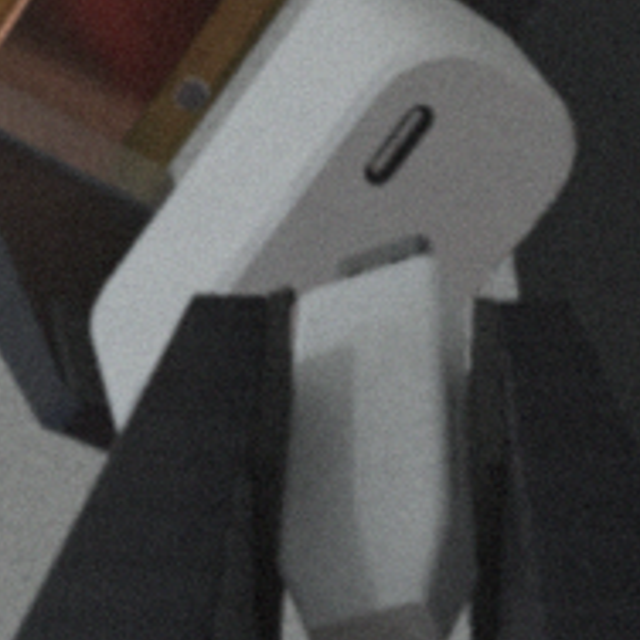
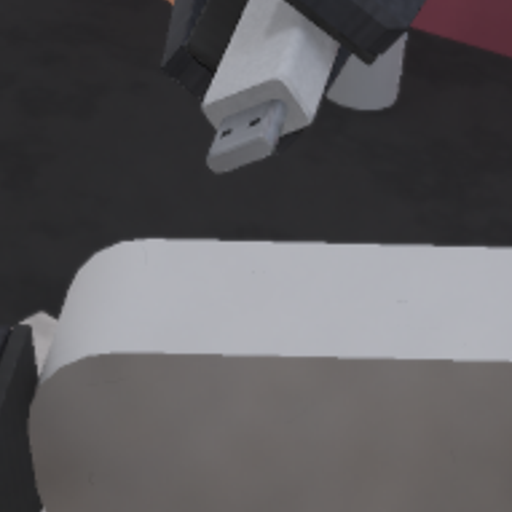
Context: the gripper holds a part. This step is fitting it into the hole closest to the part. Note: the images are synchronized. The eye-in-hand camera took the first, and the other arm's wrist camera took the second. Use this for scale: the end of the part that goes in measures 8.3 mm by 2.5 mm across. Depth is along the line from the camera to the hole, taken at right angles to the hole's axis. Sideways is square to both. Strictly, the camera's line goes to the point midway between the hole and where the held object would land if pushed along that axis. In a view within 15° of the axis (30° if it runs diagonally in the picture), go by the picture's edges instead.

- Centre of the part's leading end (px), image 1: (383, 257)
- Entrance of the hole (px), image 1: (399, 145)
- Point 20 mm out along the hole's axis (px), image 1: (472, 262)
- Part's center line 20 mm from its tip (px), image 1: (380, 412)
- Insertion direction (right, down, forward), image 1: [-0.29, -0.56, 0.78]
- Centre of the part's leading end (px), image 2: (239, 156)
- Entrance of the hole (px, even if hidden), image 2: (184, 287)
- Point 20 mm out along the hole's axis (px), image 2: (205, 189)
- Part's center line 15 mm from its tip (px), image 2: (273, 71)
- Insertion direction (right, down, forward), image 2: [0.00, 0.59, -0.81]
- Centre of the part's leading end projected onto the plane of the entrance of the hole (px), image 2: (224, 241)
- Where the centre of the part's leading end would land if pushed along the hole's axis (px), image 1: (326, 154)
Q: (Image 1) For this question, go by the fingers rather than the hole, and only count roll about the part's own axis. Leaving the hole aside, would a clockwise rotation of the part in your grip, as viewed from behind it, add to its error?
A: No
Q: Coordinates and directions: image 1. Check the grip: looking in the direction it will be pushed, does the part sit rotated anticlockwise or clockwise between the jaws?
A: It sits rotated anticlockwise between the jaws.
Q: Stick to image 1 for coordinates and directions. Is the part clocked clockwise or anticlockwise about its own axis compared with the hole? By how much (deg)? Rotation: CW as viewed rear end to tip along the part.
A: 31 degrees clockwise
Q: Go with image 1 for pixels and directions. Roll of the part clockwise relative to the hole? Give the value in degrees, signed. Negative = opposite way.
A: +31
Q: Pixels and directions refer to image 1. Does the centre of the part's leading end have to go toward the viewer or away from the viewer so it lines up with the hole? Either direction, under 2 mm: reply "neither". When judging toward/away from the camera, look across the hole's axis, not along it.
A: Away
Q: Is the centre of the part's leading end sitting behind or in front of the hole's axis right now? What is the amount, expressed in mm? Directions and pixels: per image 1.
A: 2.9 mm in front
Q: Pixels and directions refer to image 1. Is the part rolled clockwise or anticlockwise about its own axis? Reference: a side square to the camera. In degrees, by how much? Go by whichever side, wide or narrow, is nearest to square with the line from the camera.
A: 22 degrees anticlockwise
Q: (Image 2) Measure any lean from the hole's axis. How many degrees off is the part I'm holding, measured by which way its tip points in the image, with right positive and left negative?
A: -8°
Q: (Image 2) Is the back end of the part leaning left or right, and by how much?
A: Right, 8°
